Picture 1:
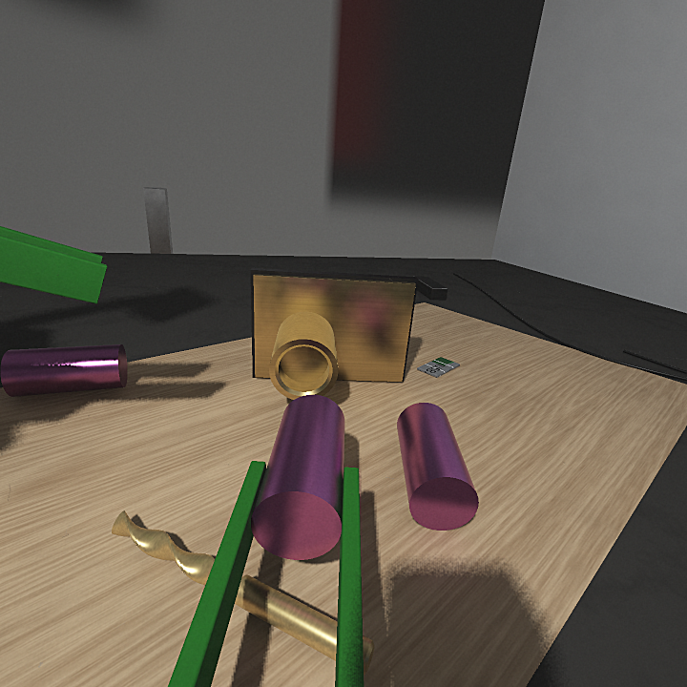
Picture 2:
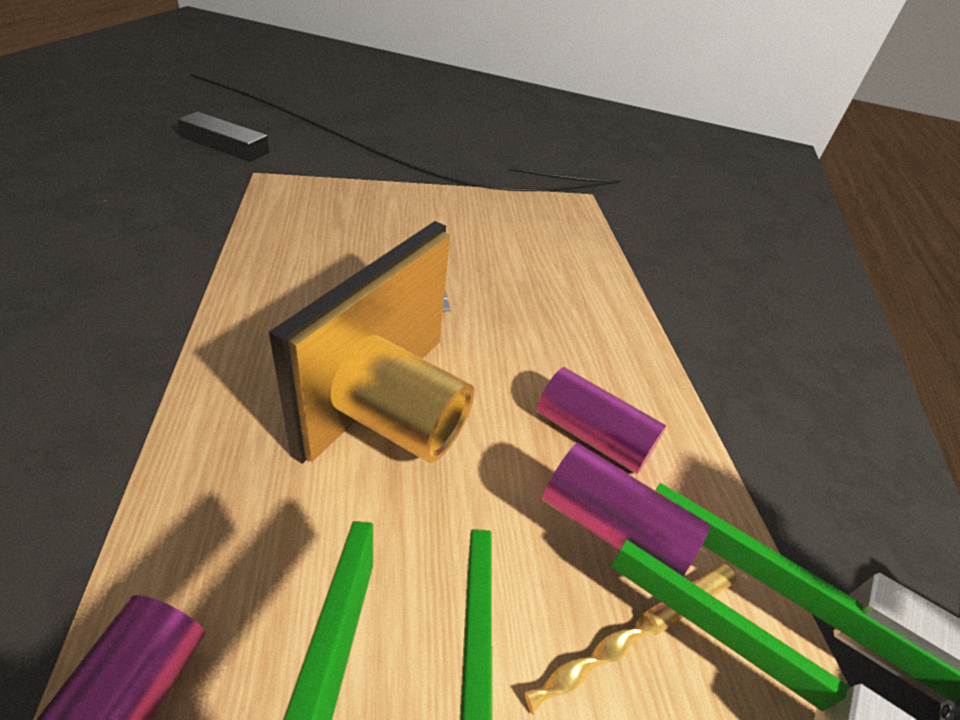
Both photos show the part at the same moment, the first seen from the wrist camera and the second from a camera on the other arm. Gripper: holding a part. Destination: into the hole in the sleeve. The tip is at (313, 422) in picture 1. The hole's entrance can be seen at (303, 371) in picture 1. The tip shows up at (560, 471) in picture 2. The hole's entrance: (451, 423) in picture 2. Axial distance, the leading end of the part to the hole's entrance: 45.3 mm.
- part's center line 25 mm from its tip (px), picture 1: (306, 463)
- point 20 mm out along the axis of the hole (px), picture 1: (302, 390)
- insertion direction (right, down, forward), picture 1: [-0.07, -0.38, 0.92]
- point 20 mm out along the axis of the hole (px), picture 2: (495, 447)
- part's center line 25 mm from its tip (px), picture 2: (620, 510)
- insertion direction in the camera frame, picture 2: [-0.85, -0.43, 0.30]
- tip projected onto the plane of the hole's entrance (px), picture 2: (458, 416)
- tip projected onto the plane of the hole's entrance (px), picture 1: (314, 372)

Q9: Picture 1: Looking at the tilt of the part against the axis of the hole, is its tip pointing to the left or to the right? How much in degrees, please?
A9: 5° right

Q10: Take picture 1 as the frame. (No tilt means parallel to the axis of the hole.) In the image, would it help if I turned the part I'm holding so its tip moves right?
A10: No

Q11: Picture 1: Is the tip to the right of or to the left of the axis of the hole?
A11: right

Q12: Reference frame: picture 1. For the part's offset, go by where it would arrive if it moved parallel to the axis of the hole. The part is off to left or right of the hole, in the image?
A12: Right
